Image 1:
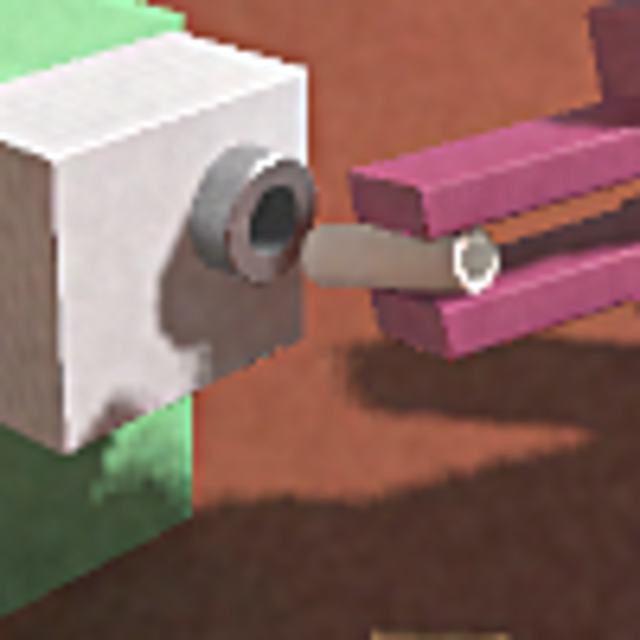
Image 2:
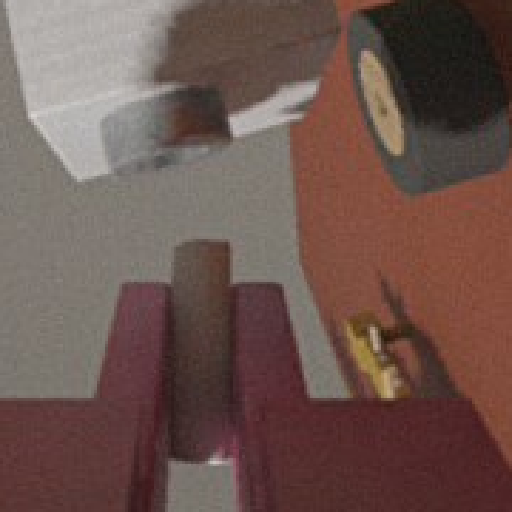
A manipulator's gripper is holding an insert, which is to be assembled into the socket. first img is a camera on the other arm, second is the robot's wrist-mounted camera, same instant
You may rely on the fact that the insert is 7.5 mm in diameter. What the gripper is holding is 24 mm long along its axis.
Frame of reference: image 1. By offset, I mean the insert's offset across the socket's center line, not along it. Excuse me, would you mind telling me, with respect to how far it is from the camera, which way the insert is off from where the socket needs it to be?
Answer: Too near the camera
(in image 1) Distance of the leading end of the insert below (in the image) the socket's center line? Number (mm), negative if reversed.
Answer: +1.9
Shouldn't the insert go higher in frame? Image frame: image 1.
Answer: Yes
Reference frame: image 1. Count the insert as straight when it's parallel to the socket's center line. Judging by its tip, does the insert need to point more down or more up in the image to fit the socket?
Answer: up
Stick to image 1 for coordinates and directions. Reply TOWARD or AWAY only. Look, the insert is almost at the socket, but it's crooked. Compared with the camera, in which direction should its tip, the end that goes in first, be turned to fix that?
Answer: TOWARD
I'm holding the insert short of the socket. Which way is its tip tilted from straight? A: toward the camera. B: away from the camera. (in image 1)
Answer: B
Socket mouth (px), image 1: (274, 220)
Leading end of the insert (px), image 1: (324, 255)
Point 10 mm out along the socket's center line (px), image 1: (334, 242)
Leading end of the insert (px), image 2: (201, 242)
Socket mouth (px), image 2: (173, 158)
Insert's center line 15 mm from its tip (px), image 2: (201, 373)
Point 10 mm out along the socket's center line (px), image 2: (194, 236)
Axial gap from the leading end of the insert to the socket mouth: 10.7 mm
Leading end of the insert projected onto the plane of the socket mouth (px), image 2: (179, 160)
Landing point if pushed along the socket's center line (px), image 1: (260, 232)
